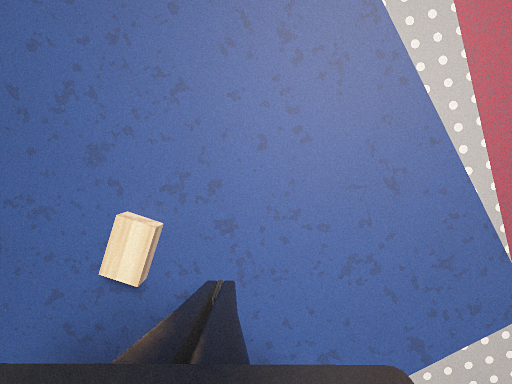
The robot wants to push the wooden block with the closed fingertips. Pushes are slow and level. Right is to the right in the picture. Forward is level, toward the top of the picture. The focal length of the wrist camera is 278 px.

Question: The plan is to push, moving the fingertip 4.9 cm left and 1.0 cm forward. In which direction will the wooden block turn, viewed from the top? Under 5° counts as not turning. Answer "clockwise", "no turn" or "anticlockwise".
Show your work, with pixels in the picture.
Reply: The push goes from [220, 291] to [135, 274].
In the picture, it goes mostly left.
The center of mass is at [132, 248].
The push's line passes below the center of mass.
Pushing left, below the center of mass, turns it clockwise.
Answer: clockwise

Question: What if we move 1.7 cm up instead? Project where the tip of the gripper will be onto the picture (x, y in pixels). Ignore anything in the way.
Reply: [216, 306]
